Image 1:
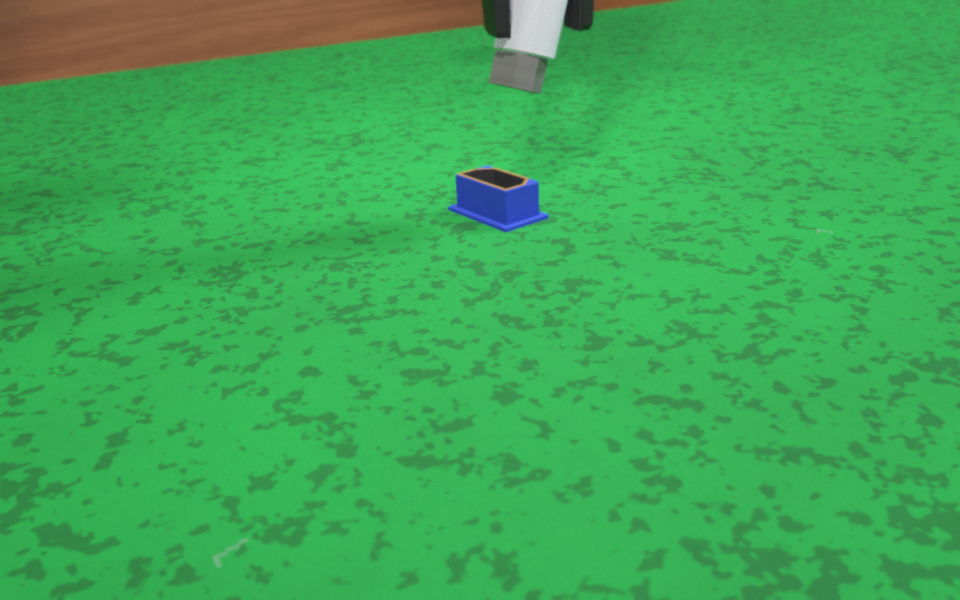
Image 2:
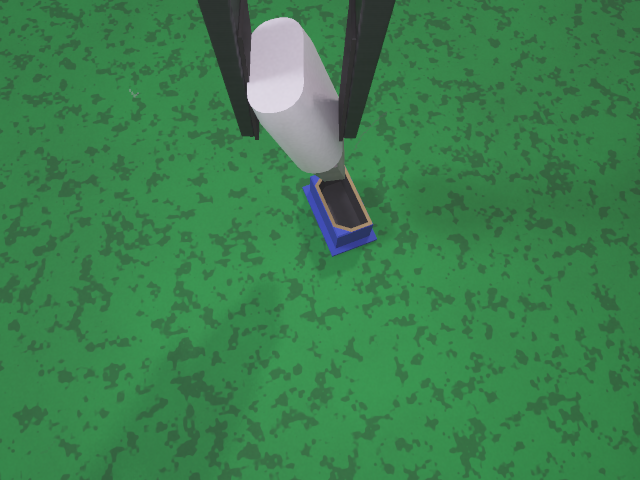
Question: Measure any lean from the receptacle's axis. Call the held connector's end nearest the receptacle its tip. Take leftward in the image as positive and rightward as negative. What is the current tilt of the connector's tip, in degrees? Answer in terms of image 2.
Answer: -17°

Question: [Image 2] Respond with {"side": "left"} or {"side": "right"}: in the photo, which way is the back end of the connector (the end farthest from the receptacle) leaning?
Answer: {"side": "left"}

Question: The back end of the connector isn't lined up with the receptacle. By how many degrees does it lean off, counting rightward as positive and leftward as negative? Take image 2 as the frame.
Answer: -17°

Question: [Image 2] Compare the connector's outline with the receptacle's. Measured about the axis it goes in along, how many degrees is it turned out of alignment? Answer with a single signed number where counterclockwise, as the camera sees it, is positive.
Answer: -22 degrees

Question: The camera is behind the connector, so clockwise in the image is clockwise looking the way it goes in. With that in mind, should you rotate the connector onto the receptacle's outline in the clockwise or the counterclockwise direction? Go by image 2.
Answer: Rotate it in the counterclockwise direction.

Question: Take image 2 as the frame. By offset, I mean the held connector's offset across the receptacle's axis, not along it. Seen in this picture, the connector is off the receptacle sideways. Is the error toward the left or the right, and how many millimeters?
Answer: Toward the left, 6.0 mm

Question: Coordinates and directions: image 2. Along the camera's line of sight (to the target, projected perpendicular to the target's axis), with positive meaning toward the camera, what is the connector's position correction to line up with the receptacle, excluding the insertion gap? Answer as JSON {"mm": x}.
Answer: {"mm": 3.2}

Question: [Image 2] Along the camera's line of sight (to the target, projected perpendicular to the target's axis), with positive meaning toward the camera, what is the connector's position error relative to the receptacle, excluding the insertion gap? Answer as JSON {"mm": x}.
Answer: {"mm": -3.2}

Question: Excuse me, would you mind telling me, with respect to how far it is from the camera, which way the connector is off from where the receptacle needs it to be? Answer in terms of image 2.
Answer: Too far from the camera

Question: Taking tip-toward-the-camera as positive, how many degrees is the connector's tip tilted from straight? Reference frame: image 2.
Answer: -9 degrees

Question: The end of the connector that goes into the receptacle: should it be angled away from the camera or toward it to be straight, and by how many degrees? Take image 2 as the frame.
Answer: Toward the camera, 9°

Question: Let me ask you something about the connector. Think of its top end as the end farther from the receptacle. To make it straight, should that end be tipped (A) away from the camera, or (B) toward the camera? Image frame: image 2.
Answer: A
